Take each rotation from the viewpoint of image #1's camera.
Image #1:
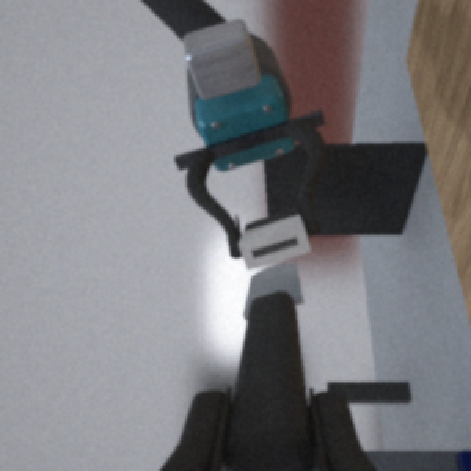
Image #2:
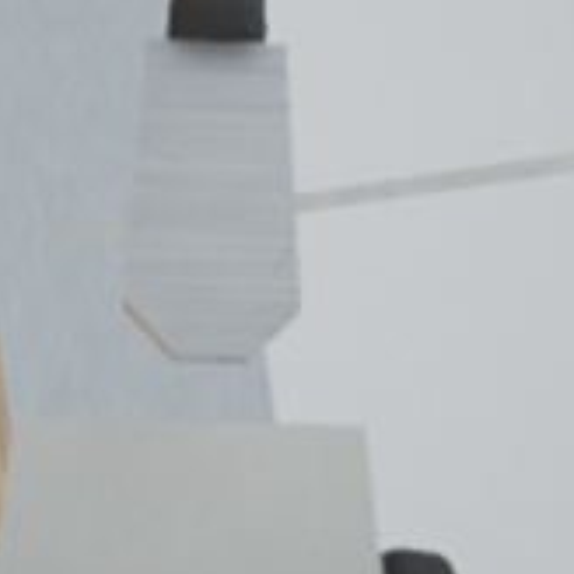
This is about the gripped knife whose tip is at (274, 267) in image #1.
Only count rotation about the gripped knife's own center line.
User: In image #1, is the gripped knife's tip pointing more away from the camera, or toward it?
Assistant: away
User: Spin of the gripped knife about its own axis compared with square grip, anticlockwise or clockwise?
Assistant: anticlockwise
